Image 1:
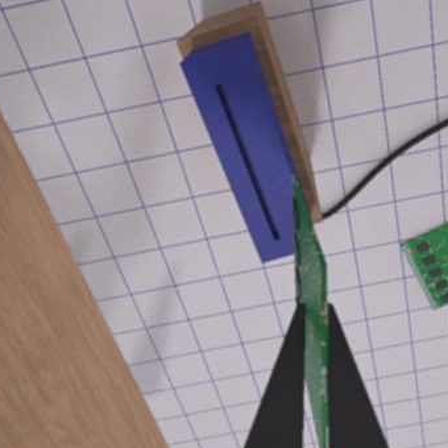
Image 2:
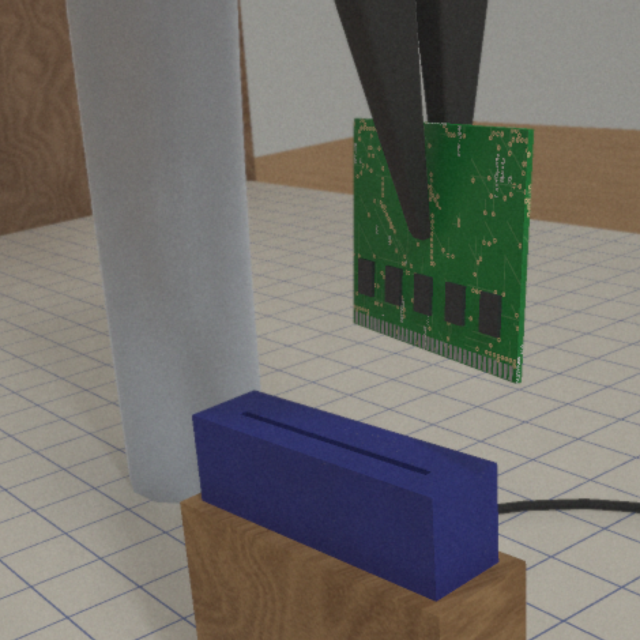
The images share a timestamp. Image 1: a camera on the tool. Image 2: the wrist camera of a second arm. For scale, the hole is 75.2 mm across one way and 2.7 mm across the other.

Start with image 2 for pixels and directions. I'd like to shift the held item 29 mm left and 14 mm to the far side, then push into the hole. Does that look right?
Not yet. Swing the held item's tail end 4° left and 4° to the near side, pivoting on its leading end. Turn it 16° counterclockwise, as seen from its tail end. Then make that move, and slide it straight in.

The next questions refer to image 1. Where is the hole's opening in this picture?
[250, 168]

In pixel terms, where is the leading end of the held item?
[296, 261]

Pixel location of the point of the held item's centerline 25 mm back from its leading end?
[305, 301]

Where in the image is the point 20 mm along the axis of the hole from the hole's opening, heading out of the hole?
[248, 189]

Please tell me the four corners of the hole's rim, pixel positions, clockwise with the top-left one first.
[215, 86], [221, 84], [279, 237], [274, 239]

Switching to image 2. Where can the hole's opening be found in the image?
[327, 439]

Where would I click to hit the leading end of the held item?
[428, 350]

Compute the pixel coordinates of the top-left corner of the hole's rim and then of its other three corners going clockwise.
[240, 413], [246, 411], [430, 470], [423, 474]

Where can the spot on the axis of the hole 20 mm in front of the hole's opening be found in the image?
[322, 375]

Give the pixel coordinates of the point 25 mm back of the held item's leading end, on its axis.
[430, 256]

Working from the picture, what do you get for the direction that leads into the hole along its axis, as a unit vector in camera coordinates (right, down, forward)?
[0.10, 0.93, 0.36]

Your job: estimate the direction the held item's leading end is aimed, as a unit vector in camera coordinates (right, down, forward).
[0.03, 0.95, 0.30]

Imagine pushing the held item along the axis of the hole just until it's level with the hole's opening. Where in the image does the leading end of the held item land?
[432, 455]

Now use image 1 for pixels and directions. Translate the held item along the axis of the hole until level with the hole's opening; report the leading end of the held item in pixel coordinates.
[292, 222]

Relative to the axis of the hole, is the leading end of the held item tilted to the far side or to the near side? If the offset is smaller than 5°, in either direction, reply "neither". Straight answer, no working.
neither
